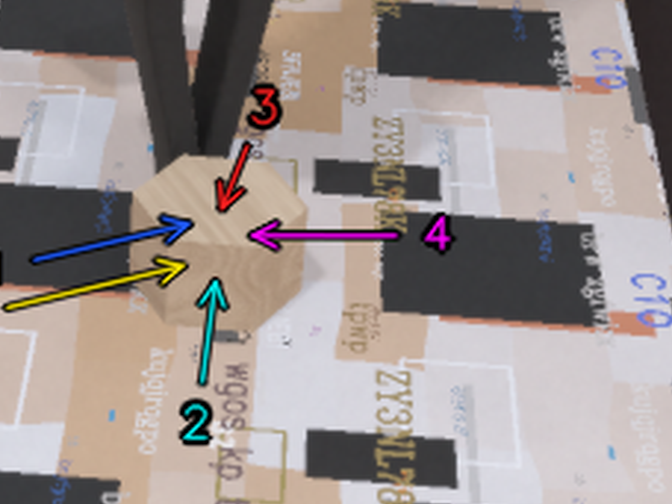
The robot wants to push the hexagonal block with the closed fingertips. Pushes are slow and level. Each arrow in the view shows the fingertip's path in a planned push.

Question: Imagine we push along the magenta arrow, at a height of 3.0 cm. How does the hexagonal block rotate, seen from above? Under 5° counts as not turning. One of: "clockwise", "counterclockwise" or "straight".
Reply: clockwise
